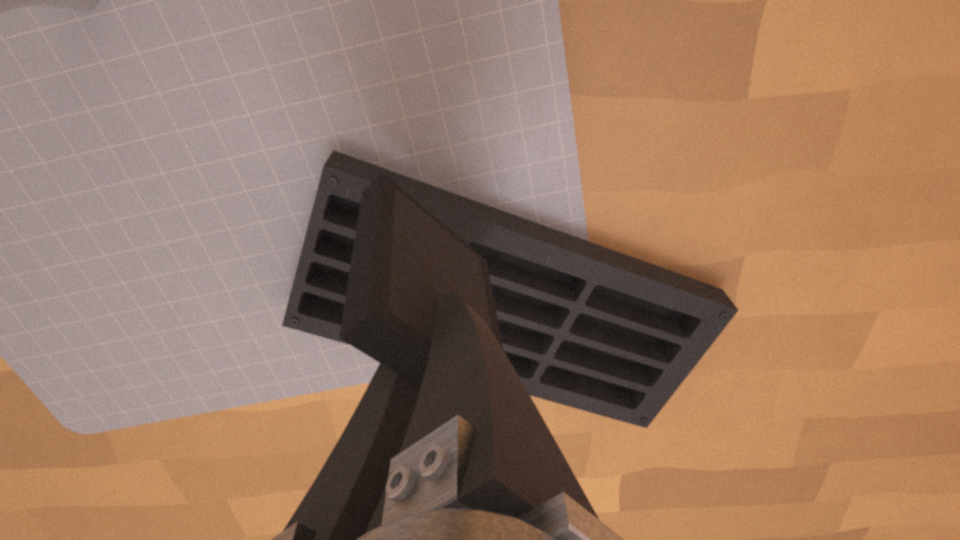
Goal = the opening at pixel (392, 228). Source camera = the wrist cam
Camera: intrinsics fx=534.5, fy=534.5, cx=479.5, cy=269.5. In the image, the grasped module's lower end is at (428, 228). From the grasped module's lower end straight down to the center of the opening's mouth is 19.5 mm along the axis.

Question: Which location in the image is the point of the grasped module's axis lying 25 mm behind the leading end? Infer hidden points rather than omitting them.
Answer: (429, 264)
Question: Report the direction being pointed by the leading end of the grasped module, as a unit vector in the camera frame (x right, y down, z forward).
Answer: [-0.10, -0.60, 0.80]
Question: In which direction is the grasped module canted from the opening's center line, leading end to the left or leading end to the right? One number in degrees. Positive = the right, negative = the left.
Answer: -5.5
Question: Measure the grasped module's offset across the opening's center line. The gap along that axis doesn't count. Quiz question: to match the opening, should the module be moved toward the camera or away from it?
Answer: Away from it
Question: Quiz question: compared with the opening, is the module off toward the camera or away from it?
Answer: Toward it
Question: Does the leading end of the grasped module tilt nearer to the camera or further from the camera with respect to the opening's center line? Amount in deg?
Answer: 4.7 degrees nearer
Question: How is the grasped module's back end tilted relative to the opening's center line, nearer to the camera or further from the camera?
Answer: further
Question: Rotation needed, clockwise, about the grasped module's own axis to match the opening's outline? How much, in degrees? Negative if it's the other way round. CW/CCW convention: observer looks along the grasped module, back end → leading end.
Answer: -25.6
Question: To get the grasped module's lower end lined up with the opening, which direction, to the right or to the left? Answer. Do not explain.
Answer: left
